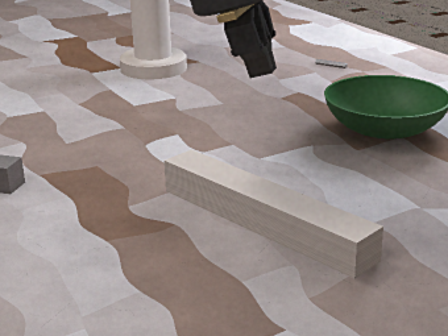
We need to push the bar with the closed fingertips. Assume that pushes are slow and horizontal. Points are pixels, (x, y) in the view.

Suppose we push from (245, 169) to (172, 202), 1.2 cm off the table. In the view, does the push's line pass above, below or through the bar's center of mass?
Above it

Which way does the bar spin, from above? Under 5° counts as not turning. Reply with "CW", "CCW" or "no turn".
CCW
